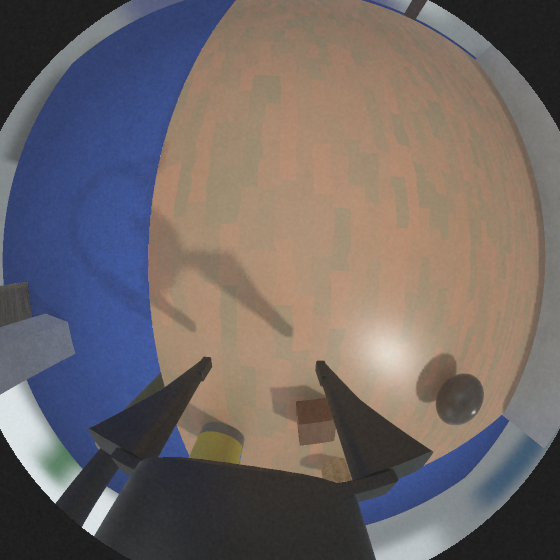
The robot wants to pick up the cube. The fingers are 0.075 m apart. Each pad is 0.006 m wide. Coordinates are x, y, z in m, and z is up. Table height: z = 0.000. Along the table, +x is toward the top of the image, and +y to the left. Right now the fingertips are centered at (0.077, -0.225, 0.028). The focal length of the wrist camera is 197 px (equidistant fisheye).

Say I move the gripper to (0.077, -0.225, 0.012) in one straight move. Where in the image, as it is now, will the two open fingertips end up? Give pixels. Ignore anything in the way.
(218, 352) and (311, 355)

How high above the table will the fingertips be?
0.012 m

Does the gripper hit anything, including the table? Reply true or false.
false
